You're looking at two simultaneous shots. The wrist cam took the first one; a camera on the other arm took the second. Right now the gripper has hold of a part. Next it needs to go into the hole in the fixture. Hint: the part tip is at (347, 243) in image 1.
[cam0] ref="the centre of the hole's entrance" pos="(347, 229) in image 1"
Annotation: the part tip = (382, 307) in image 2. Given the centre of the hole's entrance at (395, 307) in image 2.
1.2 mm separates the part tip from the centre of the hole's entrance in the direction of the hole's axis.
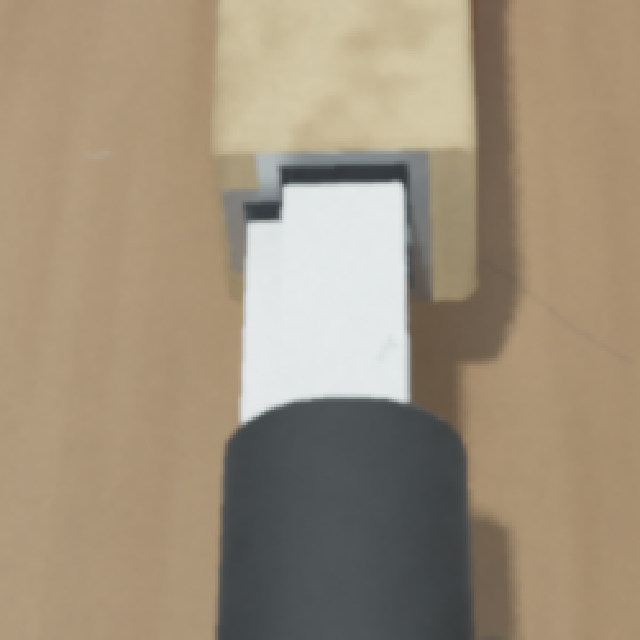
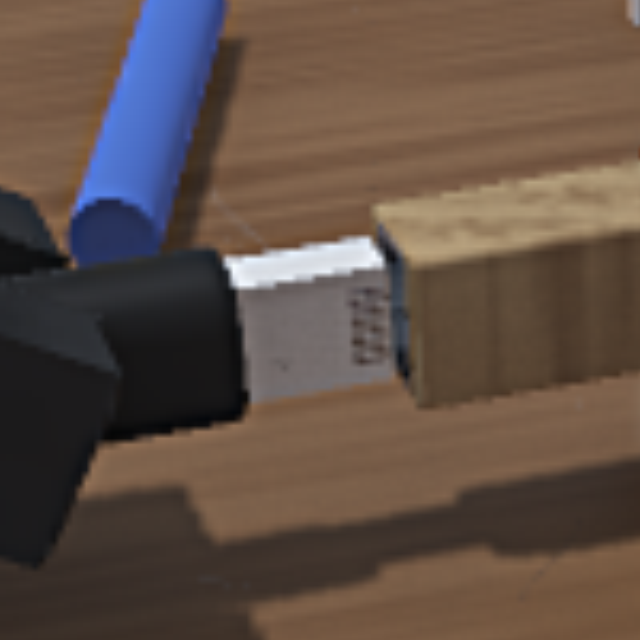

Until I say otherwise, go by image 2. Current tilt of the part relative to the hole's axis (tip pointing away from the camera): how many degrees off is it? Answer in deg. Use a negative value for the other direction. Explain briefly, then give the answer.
If it were straight, the part would be seen about 77° from end-on
It's seen about 77° from end-on
Its back end leans 77 - 77 = 0°
Final answer: 0
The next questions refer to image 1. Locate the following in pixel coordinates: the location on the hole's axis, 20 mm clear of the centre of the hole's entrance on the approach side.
(345, 540)
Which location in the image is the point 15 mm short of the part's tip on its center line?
(347, 473)
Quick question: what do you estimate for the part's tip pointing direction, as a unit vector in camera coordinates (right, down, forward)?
[0.00, -0.73, 0.68]
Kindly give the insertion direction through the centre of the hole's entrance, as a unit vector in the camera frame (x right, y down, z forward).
[0.00, -0.73, 0.68]
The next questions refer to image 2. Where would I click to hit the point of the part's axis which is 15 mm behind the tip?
(229, 333)
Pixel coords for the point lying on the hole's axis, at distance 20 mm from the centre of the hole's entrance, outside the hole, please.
(190, 342)
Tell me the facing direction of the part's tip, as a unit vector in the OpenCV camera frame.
[0.95, -0.21, 0.24]
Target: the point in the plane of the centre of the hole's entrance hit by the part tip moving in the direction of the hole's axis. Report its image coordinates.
(394, 305)
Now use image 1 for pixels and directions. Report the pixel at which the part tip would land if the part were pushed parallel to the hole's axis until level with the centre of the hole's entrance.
(347, 226)
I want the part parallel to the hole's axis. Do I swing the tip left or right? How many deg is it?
0°
